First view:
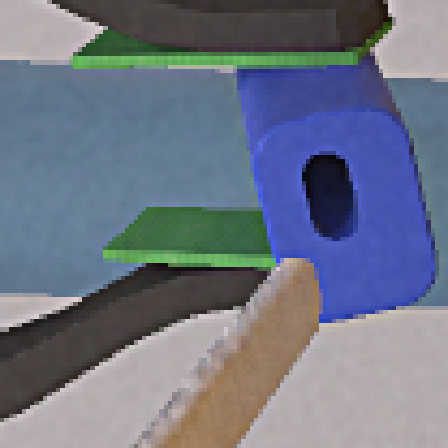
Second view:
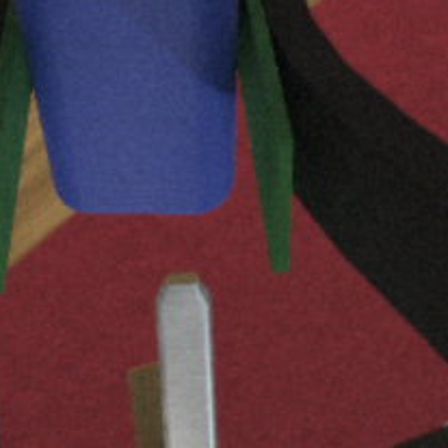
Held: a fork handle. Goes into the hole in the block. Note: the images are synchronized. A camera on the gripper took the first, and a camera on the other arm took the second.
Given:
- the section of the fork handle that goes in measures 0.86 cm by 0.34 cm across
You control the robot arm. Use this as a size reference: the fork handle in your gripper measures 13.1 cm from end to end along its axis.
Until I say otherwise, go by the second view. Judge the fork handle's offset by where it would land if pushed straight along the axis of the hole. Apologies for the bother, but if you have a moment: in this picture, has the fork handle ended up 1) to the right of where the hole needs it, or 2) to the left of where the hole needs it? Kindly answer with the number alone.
1

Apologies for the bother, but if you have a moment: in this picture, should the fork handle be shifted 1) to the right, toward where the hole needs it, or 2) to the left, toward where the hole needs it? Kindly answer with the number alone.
2

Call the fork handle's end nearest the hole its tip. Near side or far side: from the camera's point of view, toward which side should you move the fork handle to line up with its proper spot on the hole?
Far side

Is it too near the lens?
Yes

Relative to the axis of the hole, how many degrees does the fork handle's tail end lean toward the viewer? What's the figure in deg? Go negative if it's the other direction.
21

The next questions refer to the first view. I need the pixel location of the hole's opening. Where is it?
(330, 196)

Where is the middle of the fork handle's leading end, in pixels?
(308, 283)

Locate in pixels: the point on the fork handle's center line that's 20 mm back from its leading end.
(246, 366)

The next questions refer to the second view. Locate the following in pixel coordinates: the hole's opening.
(165, 156)

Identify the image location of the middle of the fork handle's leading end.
(182, 279)

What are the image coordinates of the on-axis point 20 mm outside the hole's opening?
(169, 220)

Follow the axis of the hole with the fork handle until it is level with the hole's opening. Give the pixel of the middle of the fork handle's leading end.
(177, 190)

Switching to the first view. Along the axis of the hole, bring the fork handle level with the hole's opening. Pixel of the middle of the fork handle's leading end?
(287, 190)

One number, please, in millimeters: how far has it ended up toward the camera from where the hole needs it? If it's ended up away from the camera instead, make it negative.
+2.0 mm
